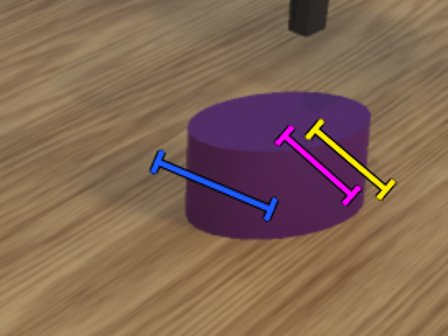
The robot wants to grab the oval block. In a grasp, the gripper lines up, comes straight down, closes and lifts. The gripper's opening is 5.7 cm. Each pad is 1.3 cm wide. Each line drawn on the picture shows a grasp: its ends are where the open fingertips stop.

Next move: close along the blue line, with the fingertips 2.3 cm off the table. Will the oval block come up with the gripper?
No.
